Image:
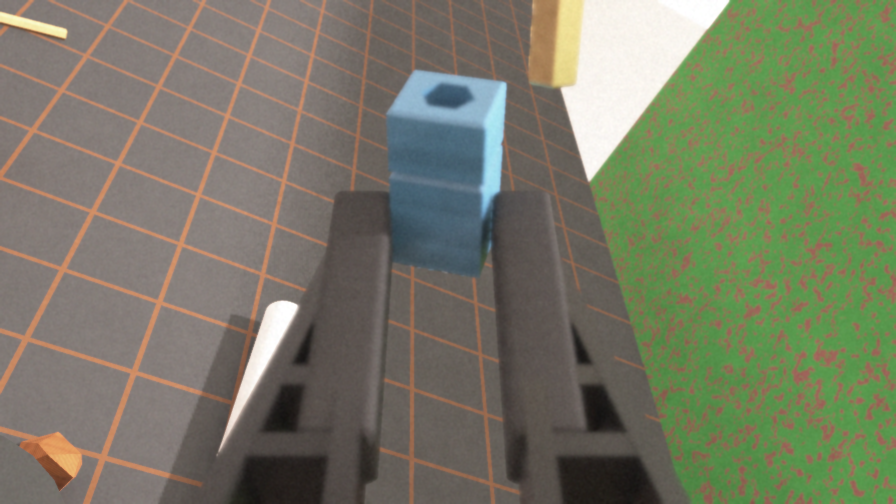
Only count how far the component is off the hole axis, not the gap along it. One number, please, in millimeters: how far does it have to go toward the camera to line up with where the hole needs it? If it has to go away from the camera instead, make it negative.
-2.2 mm
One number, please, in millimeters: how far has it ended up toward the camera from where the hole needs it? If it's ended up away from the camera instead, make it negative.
+2.2 mm
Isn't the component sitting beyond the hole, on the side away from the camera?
No
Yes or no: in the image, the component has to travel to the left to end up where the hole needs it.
Yes
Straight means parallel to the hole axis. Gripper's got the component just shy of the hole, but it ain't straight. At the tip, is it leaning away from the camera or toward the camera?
Toward
